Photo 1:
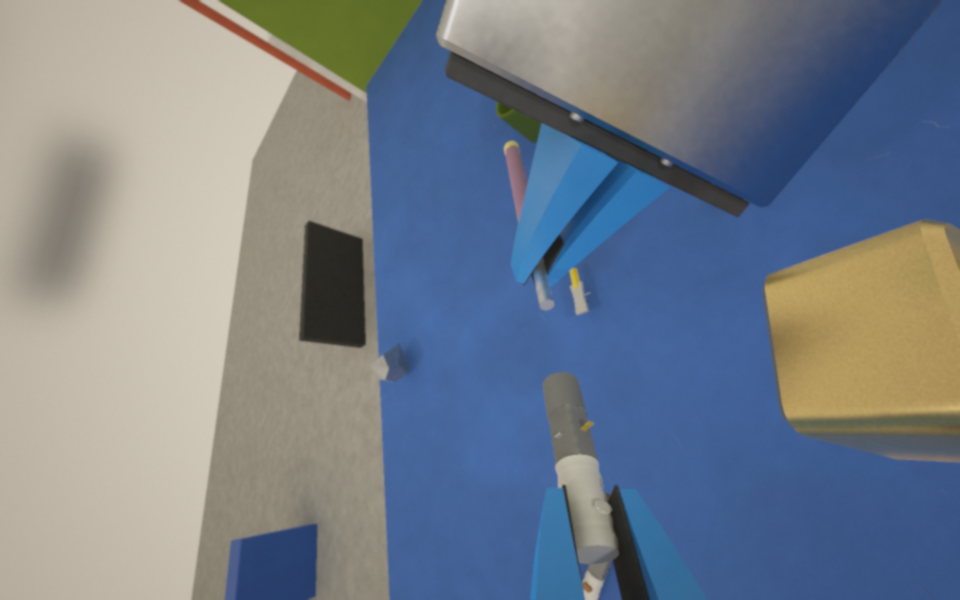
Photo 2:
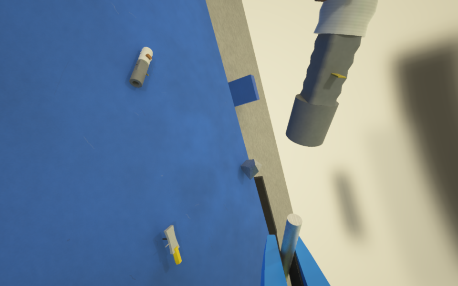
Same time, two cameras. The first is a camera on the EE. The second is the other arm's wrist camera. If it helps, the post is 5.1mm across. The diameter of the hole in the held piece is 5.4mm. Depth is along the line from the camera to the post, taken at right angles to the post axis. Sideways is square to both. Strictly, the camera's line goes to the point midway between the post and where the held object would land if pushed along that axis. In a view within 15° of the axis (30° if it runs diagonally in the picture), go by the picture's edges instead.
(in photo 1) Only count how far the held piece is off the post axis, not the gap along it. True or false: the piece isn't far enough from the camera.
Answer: False

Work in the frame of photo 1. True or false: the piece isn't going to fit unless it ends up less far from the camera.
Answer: True

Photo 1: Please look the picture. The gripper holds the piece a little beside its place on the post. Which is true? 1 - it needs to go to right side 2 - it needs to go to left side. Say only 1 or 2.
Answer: 1

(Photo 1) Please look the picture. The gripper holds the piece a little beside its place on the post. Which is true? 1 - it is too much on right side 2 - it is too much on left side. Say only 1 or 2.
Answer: 2

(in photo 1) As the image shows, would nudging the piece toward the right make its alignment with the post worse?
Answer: No

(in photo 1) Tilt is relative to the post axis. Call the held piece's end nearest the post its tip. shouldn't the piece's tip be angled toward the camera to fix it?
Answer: yes

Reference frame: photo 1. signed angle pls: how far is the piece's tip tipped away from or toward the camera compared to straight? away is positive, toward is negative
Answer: +6°
